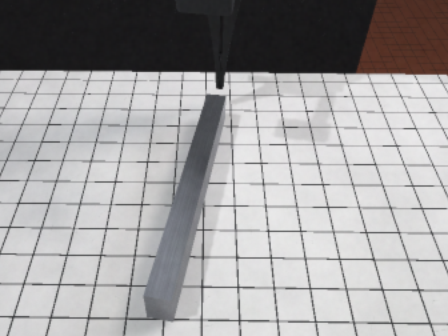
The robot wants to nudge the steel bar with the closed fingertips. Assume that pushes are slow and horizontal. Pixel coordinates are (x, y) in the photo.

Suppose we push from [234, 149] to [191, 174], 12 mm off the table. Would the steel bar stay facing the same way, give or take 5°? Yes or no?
No
